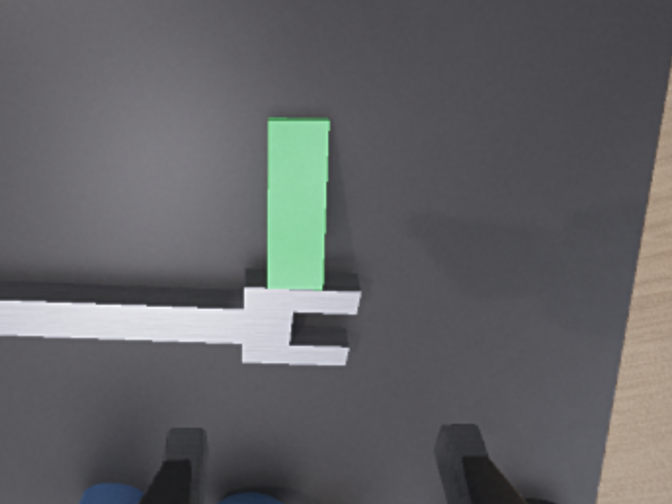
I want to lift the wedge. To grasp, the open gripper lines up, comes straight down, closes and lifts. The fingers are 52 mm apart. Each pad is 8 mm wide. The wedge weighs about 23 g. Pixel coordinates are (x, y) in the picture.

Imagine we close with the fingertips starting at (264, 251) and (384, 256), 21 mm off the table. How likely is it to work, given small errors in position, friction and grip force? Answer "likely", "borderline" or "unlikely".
borderline
